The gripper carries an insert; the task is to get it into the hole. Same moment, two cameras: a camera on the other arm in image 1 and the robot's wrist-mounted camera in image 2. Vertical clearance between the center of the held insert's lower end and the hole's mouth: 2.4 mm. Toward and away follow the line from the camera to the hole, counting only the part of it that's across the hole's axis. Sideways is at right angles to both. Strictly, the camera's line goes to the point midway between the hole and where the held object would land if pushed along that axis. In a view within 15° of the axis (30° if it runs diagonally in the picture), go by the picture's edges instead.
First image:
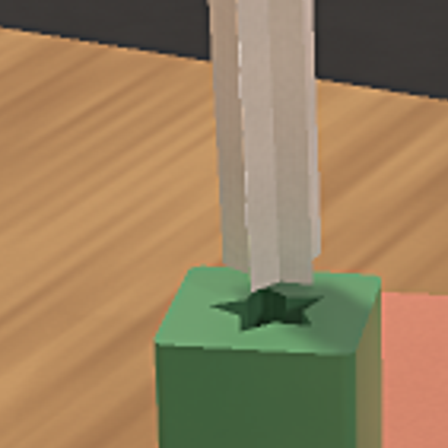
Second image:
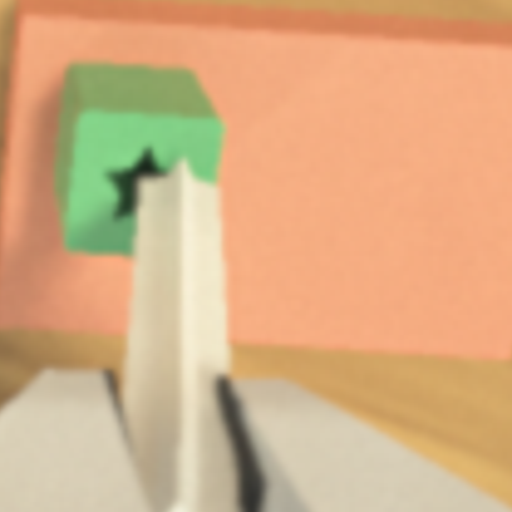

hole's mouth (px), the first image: (269, 308)
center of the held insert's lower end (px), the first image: (275, 266)
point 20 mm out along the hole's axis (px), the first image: (265, 99)
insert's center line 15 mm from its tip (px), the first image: (268, 121)
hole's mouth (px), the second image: (143, 188)
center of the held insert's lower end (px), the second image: (178, 195)
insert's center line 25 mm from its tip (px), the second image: (177, 271)
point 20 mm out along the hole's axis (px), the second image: (163, 246)
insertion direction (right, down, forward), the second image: [0.03, -0.43, 0.90]
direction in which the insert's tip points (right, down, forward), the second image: [0.17, -0.42, 0.89]
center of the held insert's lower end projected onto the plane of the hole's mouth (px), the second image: (175, 188)
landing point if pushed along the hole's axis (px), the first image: (275, 291)

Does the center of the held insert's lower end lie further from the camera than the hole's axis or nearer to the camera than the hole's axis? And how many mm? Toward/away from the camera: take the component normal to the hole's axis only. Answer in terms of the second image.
further, 1.6 mm

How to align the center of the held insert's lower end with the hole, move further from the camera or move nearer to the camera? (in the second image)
nearer

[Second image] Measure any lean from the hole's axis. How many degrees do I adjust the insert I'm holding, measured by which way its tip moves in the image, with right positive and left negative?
-7°

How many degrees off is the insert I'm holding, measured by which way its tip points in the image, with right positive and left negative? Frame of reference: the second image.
7°

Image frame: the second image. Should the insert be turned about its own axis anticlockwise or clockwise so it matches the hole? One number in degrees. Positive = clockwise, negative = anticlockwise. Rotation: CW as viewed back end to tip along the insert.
1

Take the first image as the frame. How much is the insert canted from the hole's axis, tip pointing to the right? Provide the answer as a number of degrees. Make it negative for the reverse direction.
1

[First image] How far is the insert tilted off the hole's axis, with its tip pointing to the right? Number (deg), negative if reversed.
1
